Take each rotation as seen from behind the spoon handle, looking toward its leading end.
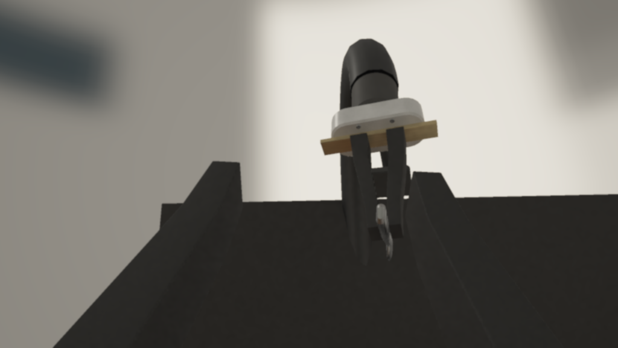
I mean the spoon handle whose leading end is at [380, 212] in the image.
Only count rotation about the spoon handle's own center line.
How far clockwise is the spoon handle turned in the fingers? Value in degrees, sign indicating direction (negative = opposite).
-9
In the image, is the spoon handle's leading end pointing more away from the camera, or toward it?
Toward
